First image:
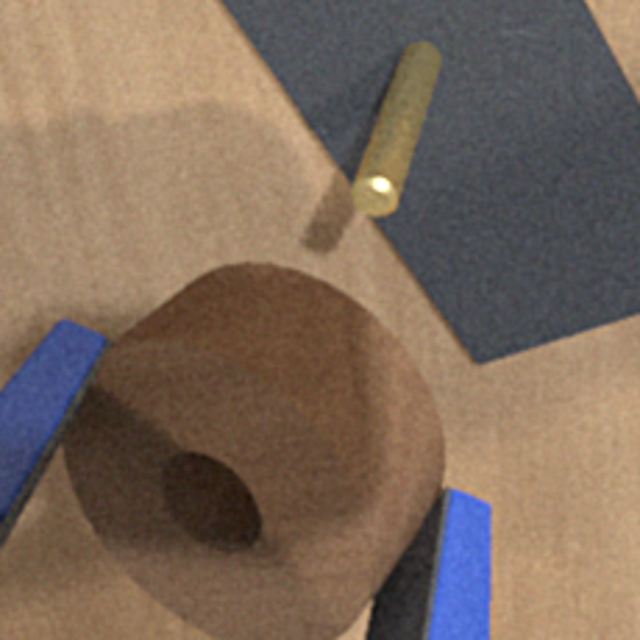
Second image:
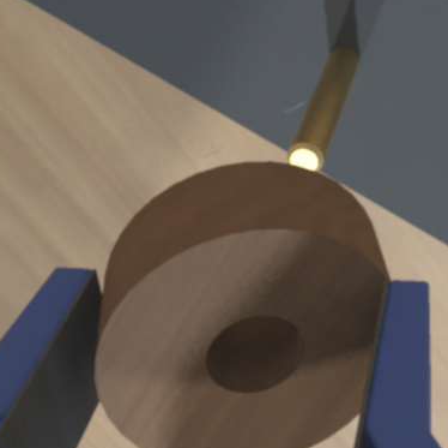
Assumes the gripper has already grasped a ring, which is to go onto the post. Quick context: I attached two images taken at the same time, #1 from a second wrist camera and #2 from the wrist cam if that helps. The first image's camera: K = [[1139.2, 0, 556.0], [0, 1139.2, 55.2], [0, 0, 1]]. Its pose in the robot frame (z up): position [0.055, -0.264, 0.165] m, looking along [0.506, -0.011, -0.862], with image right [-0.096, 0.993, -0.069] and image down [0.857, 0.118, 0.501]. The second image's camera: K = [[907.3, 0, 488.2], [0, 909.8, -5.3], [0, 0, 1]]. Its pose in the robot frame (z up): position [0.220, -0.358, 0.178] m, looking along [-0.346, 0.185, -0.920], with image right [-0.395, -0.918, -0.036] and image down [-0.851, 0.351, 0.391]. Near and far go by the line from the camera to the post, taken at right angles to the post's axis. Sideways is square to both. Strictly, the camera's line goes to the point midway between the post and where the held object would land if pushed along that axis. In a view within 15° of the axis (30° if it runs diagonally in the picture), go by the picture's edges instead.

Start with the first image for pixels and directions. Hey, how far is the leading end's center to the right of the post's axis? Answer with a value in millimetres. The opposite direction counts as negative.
-0.5

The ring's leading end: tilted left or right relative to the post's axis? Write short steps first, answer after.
Leading end at (297, 409)
10 mm back along its center line: (243, 466)
If it were straight, that would be at (272, 483)
The difference has a component of 32.3 px left
At about 9.69 px/mm, that's 32.3 / 9.69 = 3.3 mm
Its back end leans asin(3.3 / 10) = 19° that way, so its leading end points right
Final answer: Right

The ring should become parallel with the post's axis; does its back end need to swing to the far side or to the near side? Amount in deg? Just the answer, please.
Far side, 3°

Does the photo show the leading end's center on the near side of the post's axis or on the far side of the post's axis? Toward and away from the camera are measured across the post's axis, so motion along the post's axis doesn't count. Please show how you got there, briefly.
The first image: leading end at (297, 409), post at (373, 201)
The second image: leading end at (247, 275), post at (304, 161)
Let g be the gap along the axis, d the offset away from the first image's camera, and s the offset to the right in the first image
s ≈ -0.5 mm
In the first image it looks 24.4 mm out along the axis: 0.64 g + 0.77 d = 24.4
In the second image it looks 17.2 mm out along the axis: 0.58 g - 0.69 d + 0.43 s = 17.2
Solving: g = 34.1 mm, d = 3.4 mm
Final answer: Far side

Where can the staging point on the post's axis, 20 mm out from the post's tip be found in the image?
(338, 302)

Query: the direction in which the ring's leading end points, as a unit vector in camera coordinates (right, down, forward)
[0.36, -0.33, 0.87]

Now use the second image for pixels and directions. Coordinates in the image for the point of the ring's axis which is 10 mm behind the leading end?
(252, 324)

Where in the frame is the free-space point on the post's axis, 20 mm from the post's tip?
(275, 233)

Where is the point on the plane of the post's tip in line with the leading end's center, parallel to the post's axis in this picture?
(302, 143)

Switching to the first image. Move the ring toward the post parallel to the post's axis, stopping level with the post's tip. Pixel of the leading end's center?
(363, 219)

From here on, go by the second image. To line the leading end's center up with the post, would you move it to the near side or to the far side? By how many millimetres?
Far side, 3.3 mm

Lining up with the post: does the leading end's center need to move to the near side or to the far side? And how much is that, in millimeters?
Far side, 3.3 mm

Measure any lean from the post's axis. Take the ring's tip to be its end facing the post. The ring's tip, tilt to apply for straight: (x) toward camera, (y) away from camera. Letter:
x

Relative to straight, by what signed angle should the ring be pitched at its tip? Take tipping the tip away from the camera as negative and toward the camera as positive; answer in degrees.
+8°

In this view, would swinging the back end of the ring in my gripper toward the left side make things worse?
No
